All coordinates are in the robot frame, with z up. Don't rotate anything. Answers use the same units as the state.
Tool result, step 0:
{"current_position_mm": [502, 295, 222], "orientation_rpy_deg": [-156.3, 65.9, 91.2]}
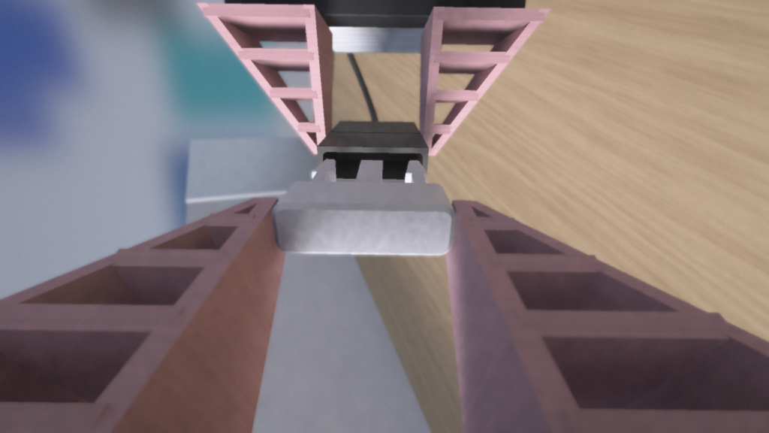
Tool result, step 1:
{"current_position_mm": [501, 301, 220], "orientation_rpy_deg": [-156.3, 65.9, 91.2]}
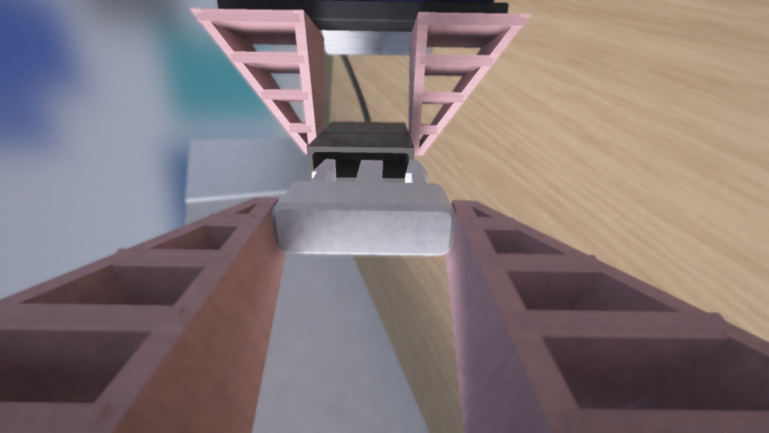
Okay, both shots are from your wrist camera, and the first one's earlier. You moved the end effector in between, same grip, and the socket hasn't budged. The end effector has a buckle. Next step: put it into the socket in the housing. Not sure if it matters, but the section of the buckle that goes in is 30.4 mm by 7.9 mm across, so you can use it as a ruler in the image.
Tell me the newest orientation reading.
[-156.3, 65.9, 91.2]
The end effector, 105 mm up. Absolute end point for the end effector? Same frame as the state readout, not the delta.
[501, 301, 325]
